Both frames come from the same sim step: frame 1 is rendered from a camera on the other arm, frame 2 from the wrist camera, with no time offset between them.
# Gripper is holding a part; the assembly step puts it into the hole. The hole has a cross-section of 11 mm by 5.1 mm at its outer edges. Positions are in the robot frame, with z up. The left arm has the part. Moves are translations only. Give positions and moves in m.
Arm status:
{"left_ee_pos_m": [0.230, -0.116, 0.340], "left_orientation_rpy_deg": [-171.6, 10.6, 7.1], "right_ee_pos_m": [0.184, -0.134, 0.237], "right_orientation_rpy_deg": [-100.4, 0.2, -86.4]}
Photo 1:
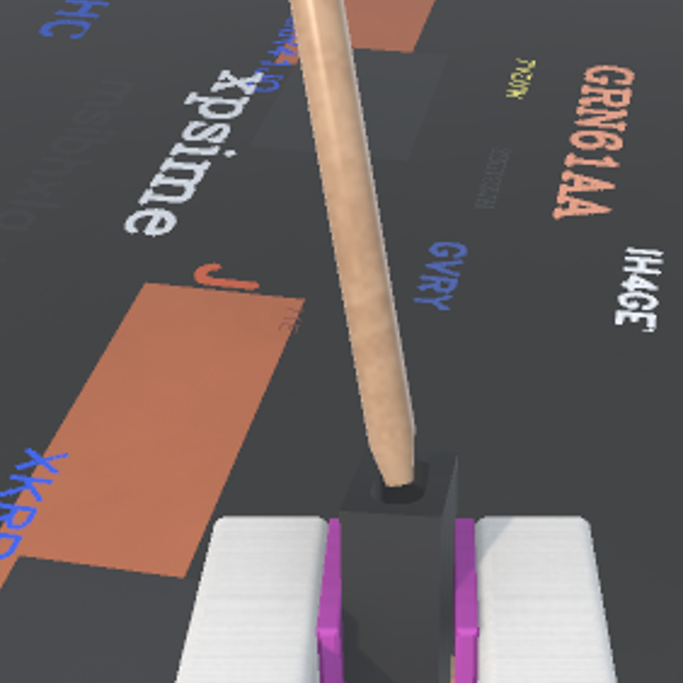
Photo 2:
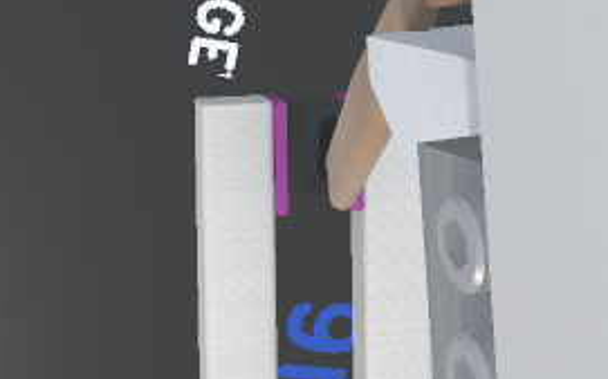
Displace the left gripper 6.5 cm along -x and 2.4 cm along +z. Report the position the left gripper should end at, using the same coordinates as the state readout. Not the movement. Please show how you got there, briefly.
Now at [0.230, -0.116, 0.340]
Move by [-0.065, 0.000, 0.024]
x: 0.230 - 0.065 = 0.165
y: -0.116 + 0.000 = -0.116
z: 0.340 + 0.024 = 0.364
=> [0.165, -0.116, 0.364]
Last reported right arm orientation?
[-100.4, 0.2, -86.4]
